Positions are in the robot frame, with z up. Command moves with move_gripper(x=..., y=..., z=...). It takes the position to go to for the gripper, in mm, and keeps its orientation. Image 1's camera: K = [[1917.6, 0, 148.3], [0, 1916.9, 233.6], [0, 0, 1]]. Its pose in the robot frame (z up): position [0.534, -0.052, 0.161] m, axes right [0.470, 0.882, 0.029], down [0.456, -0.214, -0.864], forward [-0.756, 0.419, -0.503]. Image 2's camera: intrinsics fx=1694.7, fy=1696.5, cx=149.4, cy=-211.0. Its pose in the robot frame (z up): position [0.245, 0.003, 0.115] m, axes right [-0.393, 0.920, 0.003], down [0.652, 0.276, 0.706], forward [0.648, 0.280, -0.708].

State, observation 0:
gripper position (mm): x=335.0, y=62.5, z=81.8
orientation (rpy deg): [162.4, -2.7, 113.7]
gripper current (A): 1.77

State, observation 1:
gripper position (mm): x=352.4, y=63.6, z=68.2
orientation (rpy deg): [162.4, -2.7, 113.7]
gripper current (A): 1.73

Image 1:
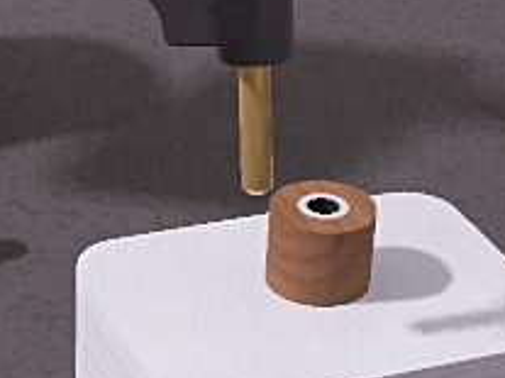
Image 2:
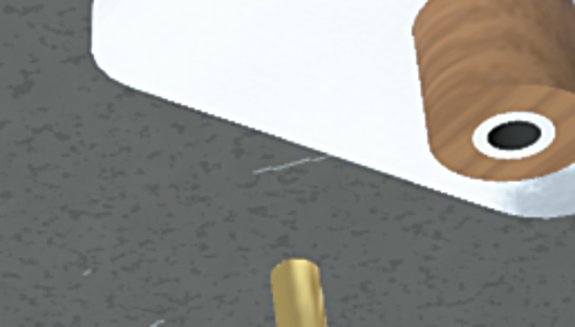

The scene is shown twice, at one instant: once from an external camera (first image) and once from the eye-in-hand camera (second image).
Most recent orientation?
[162.4, -2.7, 113.7]
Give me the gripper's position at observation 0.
x=335.0, y=62.5, z=81.8
